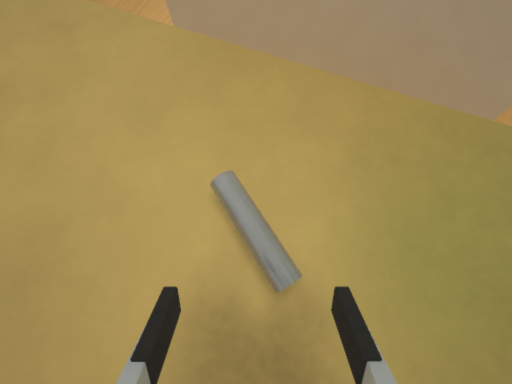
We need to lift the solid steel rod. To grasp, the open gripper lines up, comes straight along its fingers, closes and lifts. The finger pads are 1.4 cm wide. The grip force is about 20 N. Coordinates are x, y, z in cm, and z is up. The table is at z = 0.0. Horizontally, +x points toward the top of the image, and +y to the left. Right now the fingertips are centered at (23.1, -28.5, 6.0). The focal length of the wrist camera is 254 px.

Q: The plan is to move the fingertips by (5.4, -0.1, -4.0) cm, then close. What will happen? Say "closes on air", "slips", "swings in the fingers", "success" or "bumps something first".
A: slips

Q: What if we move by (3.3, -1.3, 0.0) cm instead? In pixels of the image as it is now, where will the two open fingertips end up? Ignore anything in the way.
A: (210, 233) and (349, 233)

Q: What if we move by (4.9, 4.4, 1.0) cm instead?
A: (102, 199) and (244, 199)
